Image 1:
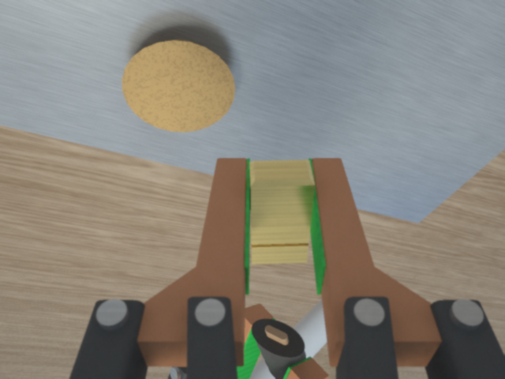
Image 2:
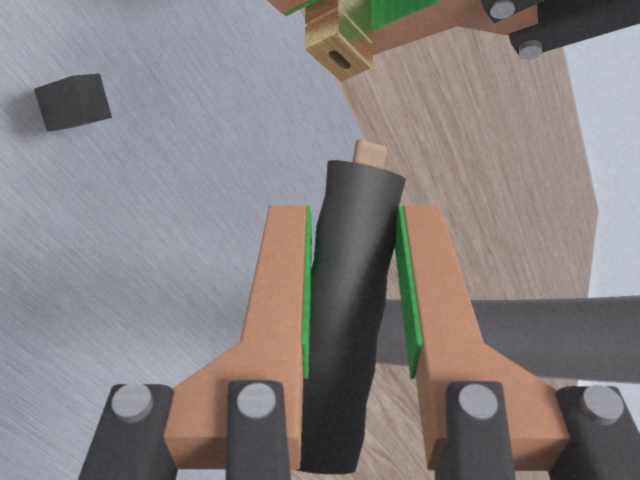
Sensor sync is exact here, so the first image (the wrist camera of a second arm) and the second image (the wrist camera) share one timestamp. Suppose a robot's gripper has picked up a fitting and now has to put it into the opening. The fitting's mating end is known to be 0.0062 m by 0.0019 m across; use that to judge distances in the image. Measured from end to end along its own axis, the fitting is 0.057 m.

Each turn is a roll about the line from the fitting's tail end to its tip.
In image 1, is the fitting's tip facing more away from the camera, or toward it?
Toward

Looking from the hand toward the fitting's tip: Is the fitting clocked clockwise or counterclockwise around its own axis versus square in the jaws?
Clockwise

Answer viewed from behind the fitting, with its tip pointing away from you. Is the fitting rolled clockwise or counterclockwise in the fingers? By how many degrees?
22° clockwise
